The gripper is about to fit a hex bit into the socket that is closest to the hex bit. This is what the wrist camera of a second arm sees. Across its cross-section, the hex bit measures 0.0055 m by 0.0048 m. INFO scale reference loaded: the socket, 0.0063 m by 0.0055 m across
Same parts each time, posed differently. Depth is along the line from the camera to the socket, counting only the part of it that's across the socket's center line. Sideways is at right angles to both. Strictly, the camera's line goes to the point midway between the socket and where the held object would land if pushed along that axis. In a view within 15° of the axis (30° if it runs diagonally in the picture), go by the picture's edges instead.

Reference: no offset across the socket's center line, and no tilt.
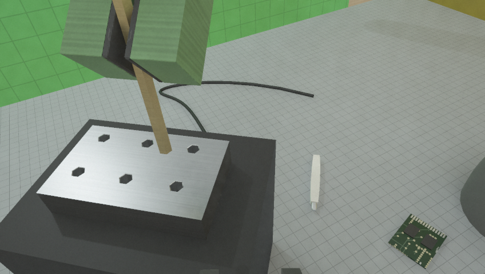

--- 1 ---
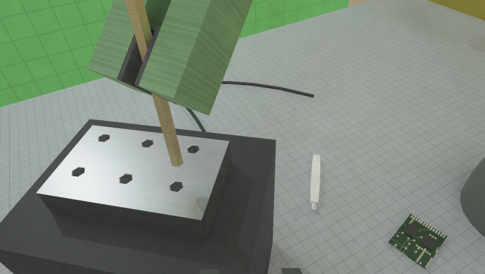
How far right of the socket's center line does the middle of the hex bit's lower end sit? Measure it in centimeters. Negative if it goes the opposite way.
0.3

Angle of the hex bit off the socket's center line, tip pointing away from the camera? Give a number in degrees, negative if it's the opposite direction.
1

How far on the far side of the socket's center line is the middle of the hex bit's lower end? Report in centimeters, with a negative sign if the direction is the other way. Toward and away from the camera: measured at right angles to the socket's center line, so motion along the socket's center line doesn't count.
0.1
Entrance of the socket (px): [176, 186]
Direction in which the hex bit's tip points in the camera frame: [0.04, 0.73, 0.69]
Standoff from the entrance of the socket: 1.3 cm

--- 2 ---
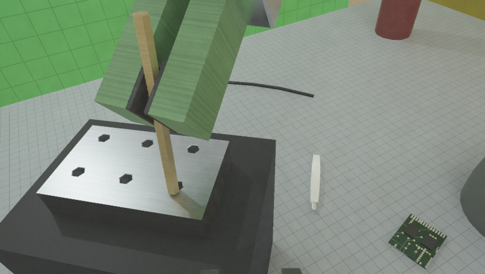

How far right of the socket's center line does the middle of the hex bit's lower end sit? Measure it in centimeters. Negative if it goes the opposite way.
-0.2

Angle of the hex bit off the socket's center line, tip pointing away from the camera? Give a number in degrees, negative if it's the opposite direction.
-5

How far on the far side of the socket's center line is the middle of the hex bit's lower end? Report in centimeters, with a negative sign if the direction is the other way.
-0.3
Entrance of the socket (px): [176, 186]
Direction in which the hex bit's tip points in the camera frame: [0.01, 0.81, 0.59]
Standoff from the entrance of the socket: 0.0 cm

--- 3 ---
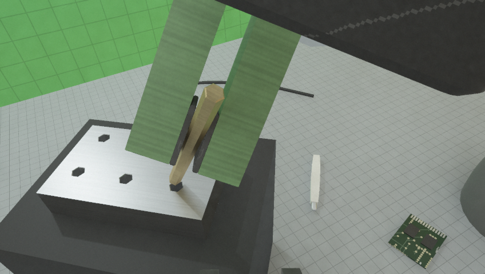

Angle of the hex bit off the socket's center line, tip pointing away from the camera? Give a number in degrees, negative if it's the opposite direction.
28

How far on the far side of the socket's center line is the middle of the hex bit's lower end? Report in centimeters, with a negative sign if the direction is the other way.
0.1
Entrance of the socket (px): [176, 186]
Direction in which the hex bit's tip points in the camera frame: [-0.31, 0.39, 0.87]
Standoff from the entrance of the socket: 0.3 cm

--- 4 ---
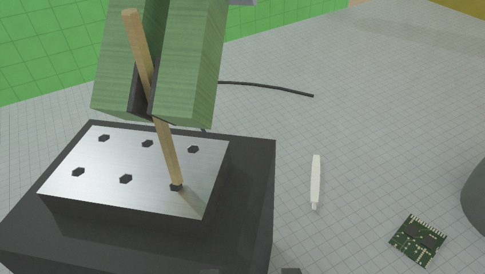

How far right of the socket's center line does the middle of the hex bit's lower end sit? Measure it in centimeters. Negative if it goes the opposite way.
0.1

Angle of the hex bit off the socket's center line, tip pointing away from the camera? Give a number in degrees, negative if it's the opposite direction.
0

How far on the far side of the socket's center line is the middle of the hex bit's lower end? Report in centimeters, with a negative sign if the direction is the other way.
0.0
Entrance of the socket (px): [176, 186]
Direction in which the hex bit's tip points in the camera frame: [0.05, 0.73, 0.68]
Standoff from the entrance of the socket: 0.3 cm

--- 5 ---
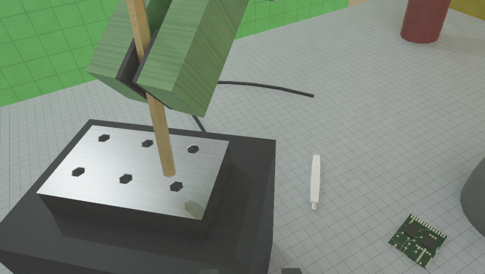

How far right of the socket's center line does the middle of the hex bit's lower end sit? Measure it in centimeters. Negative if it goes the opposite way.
-0.1

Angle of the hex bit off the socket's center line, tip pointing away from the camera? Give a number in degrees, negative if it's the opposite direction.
-7

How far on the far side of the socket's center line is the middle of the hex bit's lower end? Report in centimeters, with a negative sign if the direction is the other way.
-0.2
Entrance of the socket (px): [176, 186]
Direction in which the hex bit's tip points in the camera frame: [0.02, 0.82, 0.57]
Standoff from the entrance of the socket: 1.1 cm

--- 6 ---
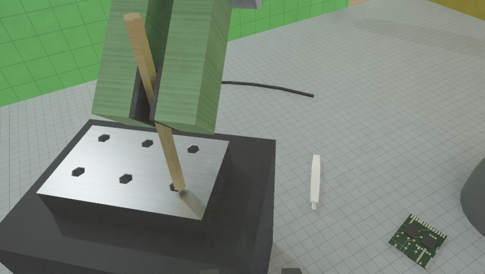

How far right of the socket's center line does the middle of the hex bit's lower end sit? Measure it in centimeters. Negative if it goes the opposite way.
0.1

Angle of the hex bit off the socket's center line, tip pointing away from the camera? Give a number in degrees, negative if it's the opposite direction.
0

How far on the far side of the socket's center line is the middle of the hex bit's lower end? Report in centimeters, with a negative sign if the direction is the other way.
-0.3
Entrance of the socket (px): [176, 186]
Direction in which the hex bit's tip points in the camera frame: [0.05, 0.73, 0.68]
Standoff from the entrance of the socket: 0.2 cm

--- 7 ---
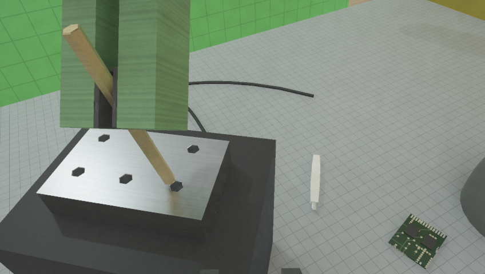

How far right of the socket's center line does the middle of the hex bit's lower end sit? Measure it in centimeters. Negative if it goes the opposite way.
-0.2

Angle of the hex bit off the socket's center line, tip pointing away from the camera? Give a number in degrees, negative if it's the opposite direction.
2

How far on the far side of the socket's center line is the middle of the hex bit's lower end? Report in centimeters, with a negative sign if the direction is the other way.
0.2
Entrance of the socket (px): [176, 186]
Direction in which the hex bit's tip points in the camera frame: [0.19, 0.65, 0.74]
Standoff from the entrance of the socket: 0.3 cm
